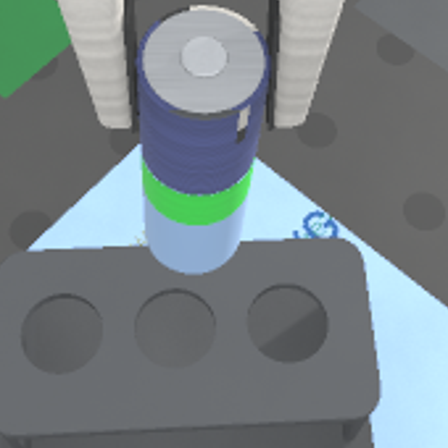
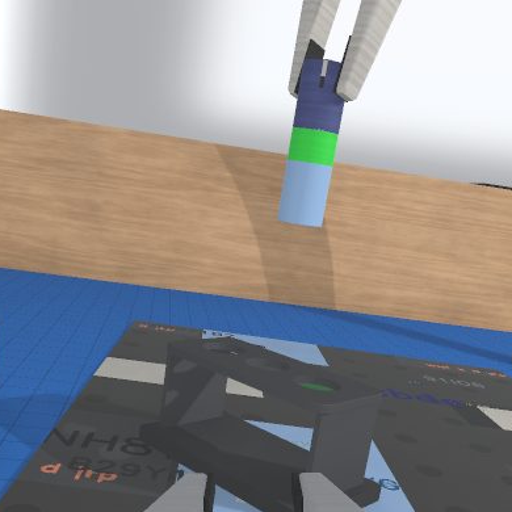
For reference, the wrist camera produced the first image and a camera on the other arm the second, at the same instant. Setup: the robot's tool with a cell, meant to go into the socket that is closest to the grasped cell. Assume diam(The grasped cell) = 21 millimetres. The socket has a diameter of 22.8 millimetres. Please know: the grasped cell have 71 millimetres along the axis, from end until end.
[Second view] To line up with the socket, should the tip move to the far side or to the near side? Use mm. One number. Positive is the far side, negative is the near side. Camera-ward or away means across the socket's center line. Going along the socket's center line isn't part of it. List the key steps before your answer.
The second view: tip at (299, 223), socket at (267, 364)
The first view: tip at (193, 228), socket at (175, 327)
Let g be the gap along the axis, d the offset away from the second view's camera, and s the offset to the right in the second view
s ≈ 4.3 mm
In the second view it looks 67.5 mm out along the axis: 0.97 g + 0.25 d = 67.5
In the first view it looks 20.6 mm out along the axis: 0.3 g + 0.77 d + 0.56 s = 20.6
Solving: g = 70.6 mm, d = -3.9 mm
So: 3.9

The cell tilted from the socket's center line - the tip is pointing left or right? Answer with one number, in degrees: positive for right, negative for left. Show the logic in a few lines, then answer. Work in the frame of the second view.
Tip at (299, 223)
50 mm back along its center line: (318, 111)
If it were straight, that would be at (317, 111)
The difference has a component of 1.4 px right
At about 2.23 px/mm, that's 1.4 / 2.23 = 0.6 mm
Its tail end leans asin(0.6 / 50) = 1° that way, so its tip points left
So: -1

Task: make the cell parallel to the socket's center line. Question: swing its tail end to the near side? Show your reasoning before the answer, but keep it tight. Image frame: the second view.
If it were straight, the cell would be seen about 89° from end-on
It's seen about 86° from end-on
Its tail end leans 89 - 86 = 3° to the near side, so its tip points to the far side
So: No
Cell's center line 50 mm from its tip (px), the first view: (200, 120)
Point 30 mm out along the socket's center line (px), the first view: (172, 291)
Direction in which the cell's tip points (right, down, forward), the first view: [-0.05, 0.49, 0.87]
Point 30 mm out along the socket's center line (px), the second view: (276, 305)
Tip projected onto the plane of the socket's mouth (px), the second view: (275, 367)
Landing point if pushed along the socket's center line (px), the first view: (195, 327)
